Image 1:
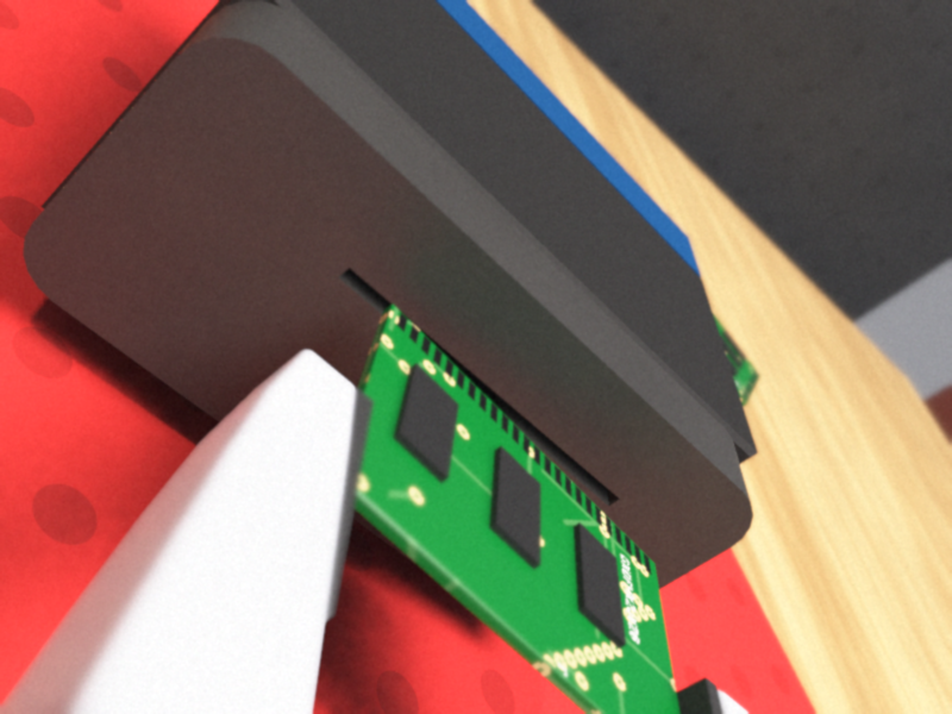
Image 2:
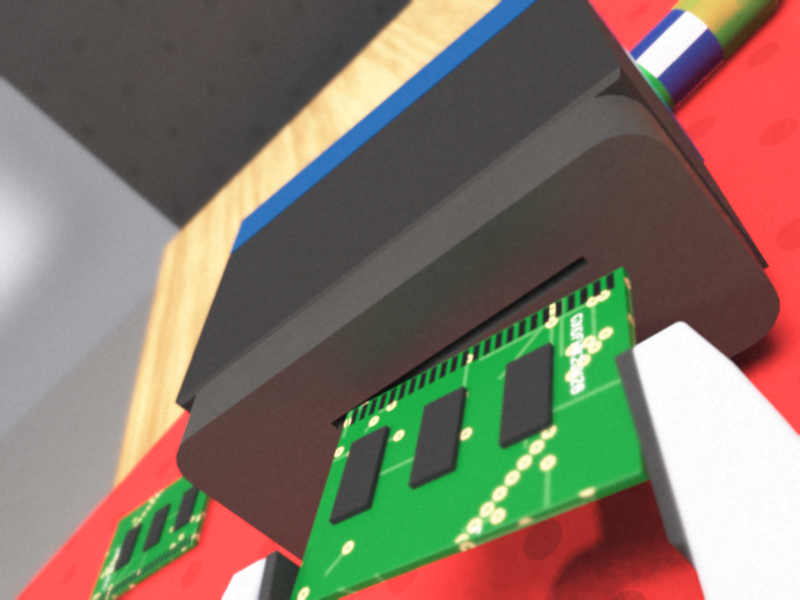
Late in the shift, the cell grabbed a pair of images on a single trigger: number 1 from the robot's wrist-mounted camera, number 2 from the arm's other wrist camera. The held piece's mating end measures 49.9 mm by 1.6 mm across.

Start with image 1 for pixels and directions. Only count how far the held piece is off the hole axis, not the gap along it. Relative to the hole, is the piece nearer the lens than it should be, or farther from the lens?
Farther
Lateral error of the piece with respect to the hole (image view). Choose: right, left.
Right
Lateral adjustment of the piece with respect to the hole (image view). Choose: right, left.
Left
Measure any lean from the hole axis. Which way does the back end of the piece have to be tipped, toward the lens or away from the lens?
Away from the lens
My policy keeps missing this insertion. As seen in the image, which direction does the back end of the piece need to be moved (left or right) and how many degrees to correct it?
Right, 2 degrees
